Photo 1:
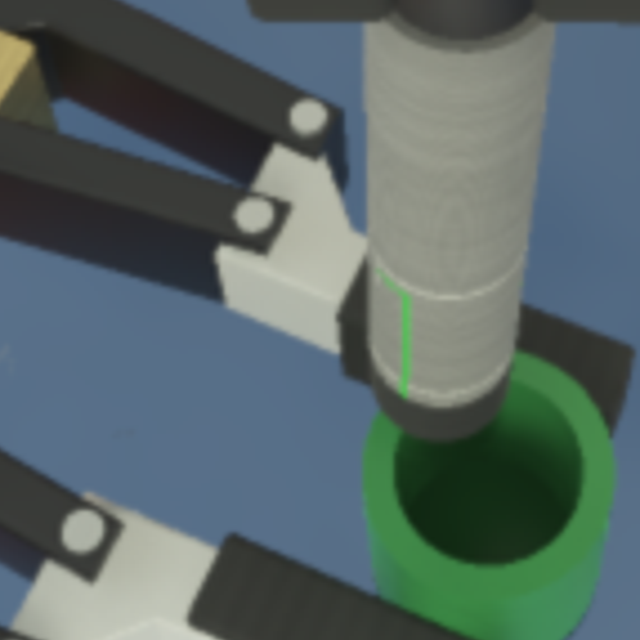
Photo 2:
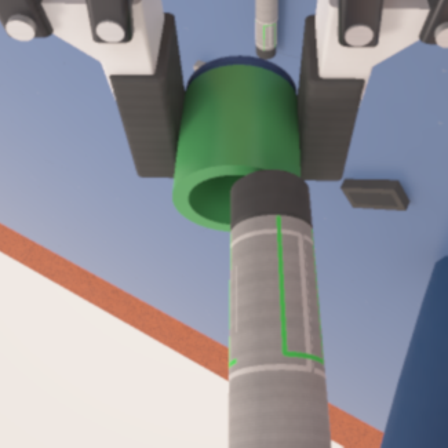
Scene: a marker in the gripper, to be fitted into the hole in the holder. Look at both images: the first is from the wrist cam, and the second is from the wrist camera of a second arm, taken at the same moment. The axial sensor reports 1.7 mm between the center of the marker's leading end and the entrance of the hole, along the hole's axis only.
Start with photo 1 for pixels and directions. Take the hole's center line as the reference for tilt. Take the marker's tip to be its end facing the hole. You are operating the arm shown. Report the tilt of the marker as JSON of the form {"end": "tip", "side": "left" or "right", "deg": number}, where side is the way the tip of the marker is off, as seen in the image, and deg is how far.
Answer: {"end": "tip", "side": "left", "deg": 2}

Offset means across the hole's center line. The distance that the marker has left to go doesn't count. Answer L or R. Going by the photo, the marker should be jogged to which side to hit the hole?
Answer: R

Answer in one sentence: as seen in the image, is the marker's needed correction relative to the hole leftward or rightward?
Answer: Its needed correction is rightward.

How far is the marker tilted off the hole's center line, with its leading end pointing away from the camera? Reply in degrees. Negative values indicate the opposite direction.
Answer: -1

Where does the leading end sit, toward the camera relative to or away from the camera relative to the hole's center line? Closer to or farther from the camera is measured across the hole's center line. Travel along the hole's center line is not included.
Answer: away

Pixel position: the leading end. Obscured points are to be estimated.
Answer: (439, 376)

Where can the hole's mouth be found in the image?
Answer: (488, 468)

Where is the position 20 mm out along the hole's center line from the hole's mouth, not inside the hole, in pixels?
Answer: (490, 396)

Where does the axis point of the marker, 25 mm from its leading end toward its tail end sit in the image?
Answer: (445, 271)

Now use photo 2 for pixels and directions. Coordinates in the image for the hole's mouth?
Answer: (236, 201)

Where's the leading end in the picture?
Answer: (270, 187)

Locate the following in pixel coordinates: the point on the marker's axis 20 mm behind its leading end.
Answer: (273, 287)

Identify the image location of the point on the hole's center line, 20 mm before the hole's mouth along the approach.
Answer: (232, 294)

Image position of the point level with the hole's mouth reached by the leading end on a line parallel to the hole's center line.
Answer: (270, 180)

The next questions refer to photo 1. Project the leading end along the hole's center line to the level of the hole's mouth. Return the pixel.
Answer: (440, 382)
